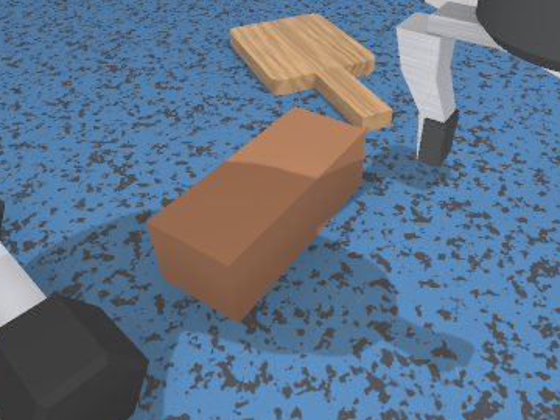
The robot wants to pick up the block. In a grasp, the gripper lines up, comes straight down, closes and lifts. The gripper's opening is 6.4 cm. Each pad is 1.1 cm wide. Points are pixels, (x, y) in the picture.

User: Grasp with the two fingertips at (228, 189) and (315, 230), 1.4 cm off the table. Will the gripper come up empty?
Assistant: No
